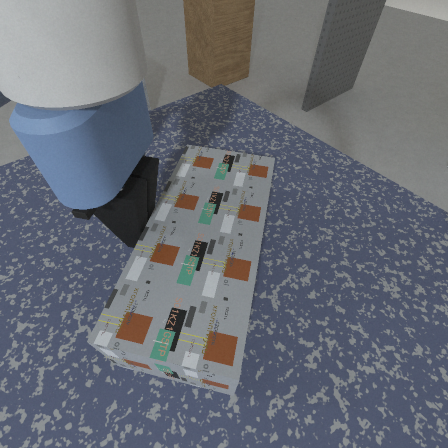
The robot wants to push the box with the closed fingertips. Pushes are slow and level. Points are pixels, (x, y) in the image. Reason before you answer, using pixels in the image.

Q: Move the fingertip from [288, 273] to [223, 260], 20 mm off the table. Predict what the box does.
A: Center of mass: [206, 249]
Looking along the push, its line passes 1 mm left of the center of mass.
That leaves almost no lever to turn it.
Answer: It slides along with almost no turn.
